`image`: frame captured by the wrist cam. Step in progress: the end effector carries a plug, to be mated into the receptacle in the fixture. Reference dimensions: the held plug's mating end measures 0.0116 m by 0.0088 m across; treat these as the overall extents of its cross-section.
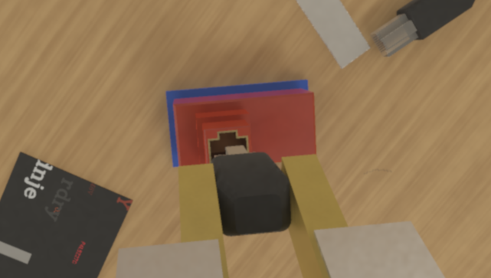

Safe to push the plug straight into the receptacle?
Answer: Yes. It's lined up and straight, so slide it straight in.
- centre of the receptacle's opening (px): (228, 149)
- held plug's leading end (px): (235, 164)
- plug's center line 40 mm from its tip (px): (254, 206)
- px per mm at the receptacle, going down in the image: 3.0
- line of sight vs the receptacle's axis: 12°
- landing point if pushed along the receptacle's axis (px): (228, 149)
